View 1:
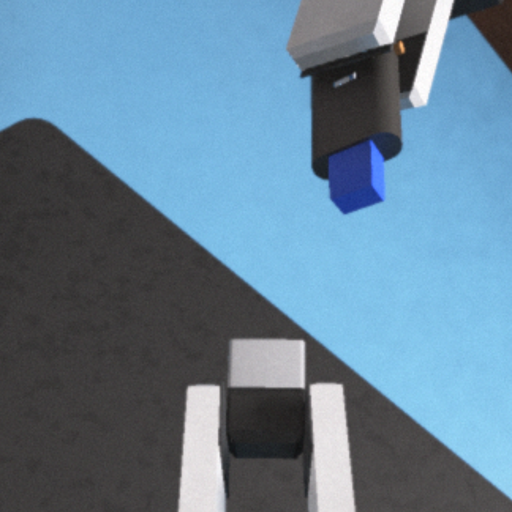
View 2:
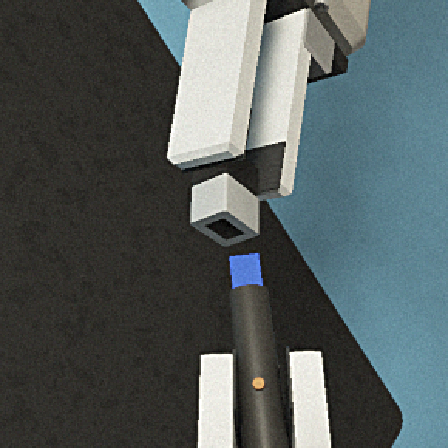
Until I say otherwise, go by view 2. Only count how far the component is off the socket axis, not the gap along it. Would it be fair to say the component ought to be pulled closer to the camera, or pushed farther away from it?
pushed

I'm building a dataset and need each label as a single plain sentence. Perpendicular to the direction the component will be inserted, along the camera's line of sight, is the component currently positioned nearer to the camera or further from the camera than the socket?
It is positioned nearer to the camera.

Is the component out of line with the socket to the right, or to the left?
right

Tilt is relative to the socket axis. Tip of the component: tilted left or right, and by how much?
Left by 6°

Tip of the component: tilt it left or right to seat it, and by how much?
Right by 6°

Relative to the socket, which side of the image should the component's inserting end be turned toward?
Right

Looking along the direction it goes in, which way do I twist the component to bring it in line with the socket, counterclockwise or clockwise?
Twist it 32° counterclockwise.

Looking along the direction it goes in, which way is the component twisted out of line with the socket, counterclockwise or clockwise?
It's twisted 32° clockwise out of line.

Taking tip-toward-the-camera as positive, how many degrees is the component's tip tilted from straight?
-5 degrees

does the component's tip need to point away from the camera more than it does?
no
